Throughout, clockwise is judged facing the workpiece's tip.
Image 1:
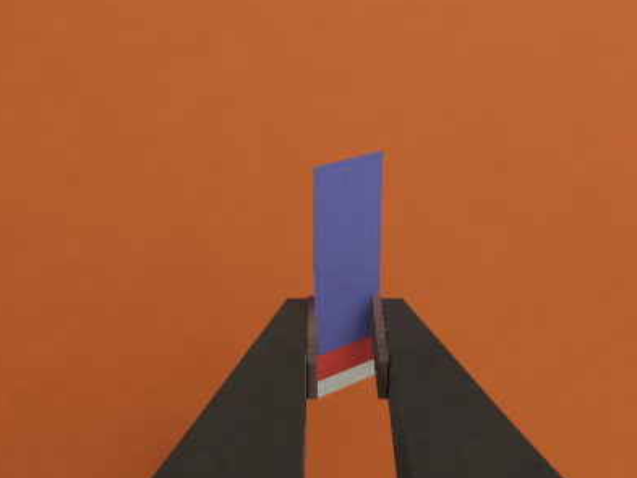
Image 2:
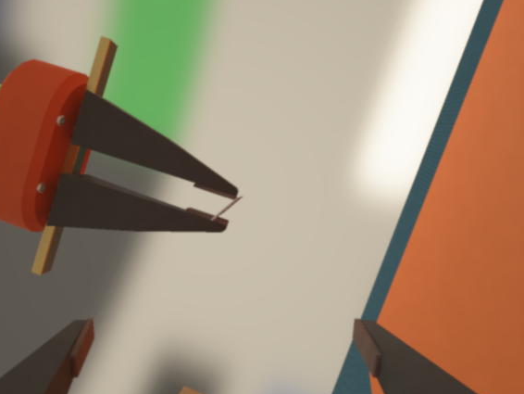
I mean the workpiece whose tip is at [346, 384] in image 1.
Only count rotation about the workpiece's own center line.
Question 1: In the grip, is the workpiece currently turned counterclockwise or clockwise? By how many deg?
clockwise, 32.0°
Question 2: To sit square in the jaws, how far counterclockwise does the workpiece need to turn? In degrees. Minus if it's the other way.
32.0
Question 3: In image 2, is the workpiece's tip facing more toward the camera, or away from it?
toward
